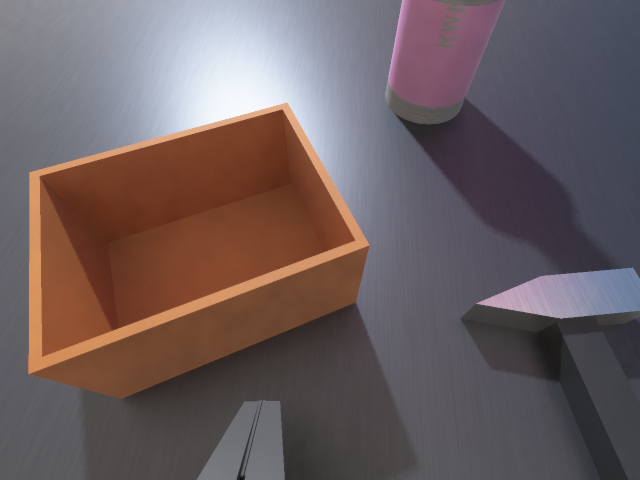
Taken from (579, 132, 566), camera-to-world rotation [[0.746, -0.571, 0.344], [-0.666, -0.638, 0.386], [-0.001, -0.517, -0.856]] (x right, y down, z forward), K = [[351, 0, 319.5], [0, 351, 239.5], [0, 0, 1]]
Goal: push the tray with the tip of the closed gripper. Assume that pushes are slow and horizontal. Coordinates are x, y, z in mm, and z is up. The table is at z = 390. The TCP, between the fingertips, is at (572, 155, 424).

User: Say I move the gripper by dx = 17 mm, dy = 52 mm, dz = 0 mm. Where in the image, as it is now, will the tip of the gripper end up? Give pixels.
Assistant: (221, 286)

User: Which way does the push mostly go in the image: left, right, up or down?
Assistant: up

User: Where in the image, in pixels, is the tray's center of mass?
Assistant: (211, 249)

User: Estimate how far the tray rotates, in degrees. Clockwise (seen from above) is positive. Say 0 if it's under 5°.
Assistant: 0
